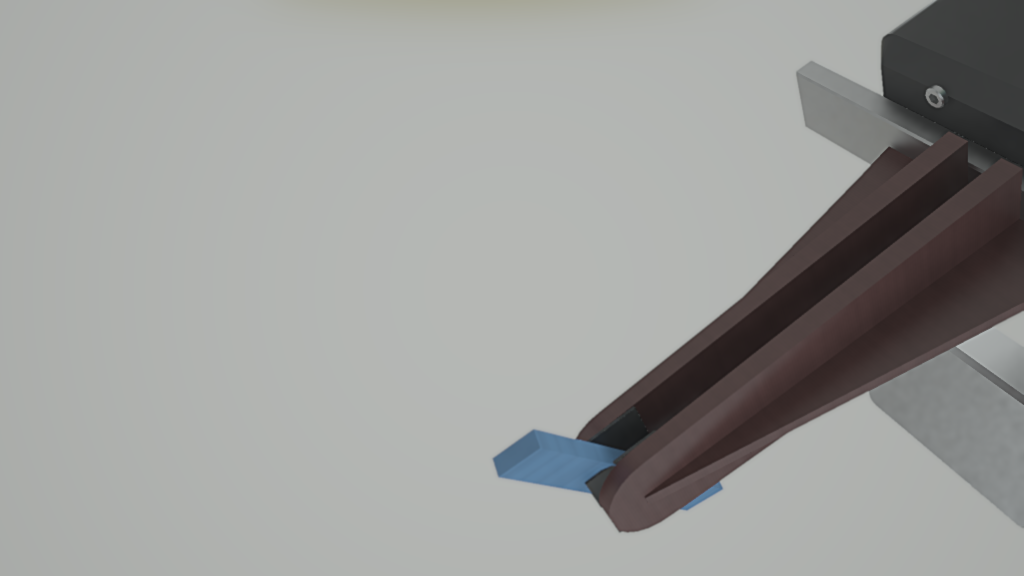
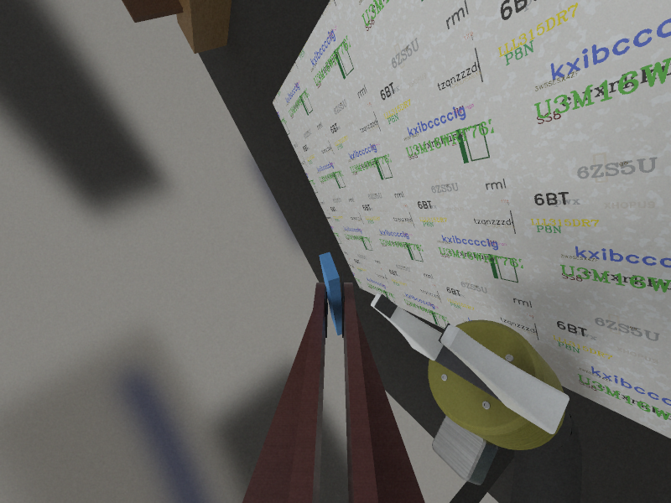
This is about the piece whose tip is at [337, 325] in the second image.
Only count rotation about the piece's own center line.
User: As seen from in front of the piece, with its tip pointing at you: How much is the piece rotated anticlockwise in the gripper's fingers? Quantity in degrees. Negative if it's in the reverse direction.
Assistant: -18
